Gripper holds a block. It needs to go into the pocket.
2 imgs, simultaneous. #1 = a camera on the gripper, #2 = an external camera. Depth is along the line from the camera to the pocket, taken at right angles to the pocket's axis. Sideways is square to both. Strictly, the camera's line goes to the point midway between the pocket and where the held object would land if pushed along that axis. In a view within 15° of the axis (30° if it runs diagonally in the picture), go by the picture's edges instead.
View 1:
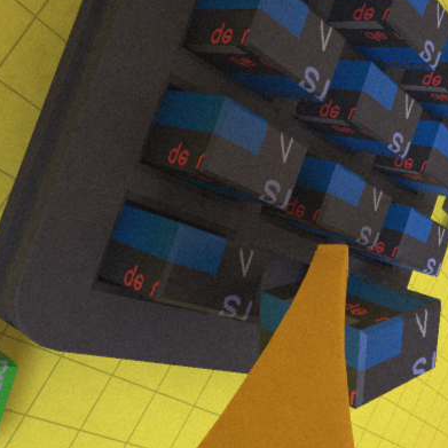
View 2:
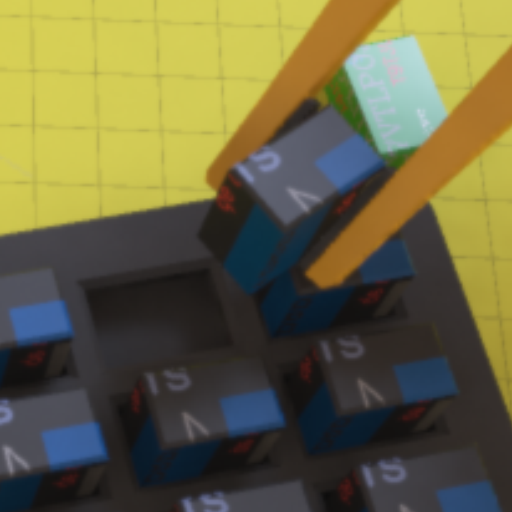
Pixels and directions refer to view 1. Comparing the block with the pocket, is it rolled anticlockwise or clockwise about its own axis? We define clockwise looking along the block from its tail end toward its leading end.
anticlockwise

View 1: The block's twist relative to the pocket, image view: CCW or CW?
CCW

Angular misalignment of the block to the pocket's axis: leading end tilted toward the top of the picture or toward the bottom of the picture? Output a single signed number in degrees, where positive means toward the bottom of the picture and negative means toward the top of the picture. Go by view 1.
0

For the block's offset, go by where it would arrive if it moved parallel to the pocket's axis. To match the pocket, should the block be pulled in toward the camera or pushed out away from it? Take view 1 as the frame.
Pushed out

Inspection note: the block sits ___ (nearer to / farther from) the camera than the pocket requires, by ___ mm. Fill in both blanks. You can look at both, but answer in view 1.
Nearer to, 17 mm

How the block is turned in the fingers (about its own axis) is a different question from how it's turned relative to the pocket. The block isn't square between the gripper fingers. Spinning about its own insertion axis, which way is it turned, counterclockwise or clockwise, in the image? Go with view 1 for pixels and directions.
clockwise

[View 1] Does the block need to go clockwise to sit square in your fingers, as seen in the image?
No
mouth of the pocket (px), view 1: (279, 288)
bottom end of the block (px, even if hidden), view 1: (301, 311)
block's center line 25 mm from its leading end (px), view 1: (390, 347)
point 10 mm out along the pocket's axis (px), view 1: (305, 298)
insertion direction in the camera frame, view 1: [-0.77, -0.23, 0.59]
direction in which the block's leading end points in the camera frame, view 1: [-0.77, -0.23, 0.60]
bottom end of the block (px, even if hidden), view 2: (269, 235)
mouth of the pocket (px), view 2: (160, 314)
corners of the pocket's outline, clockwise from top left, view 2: (85, 286), (211, 264), (236, 342), (107, 366)
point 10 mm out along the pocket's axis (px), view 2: (169, 293)
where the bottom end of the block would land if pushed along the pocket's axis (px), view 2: (239, 290)
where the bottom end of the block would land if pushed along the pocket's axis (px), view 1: (227, 282)

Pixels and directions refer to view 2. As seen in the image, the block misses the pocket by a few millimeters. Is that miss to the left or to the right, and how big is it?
To the right, 12 mm

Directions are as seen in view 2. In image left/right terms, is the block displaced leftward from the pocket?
No
